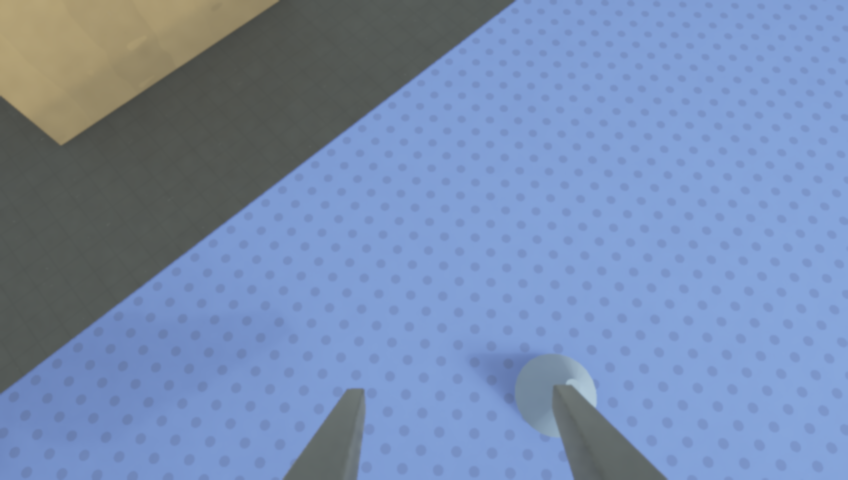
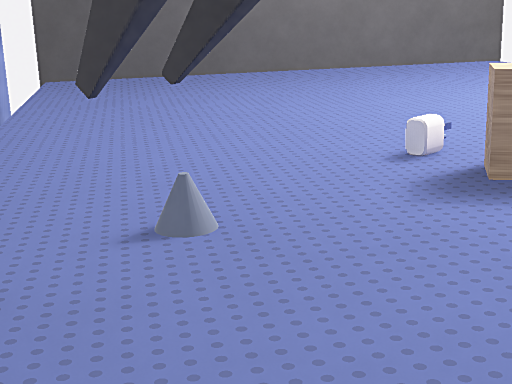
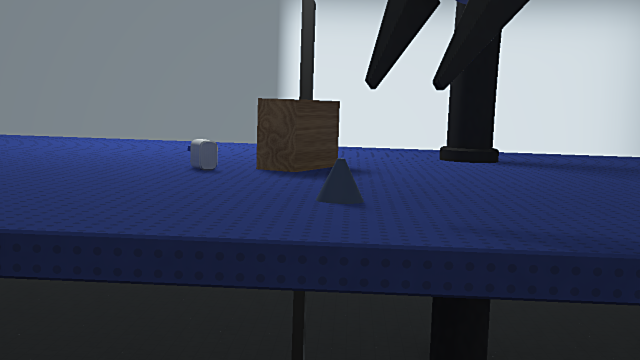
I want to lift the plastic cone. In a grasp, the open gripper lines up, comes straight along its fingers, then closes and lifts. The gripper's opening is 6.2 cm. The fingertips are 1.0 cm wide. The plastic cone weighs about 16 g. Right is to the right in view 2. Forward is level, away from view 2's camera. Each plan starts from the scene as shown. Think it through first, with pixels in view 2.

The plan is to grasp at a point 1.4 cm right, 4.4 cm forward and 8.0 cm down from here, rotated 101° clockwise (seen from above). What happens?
Open fingertips: (143, 198) and (210, 214)
Their height above the table: 1.6 cm
Way in: clear.
The fingers overlap it by 0.6 cm from their tips.
They meet a corner or a slope.
That's too steep for friction to hold.
Answer: It slips out of the fingers as they lift.

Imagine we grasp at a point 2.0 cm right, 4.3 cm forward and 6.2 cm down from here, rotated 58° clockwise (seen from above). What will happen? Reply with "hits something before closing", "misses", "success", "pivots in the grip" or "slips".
Open fingertips: (132, 179) and (233, 176)
Their height above the table: 3.4 cm
Way in: clear.
Between the pads: nothing. They close 0.2 cm short of it.
Answer: misses
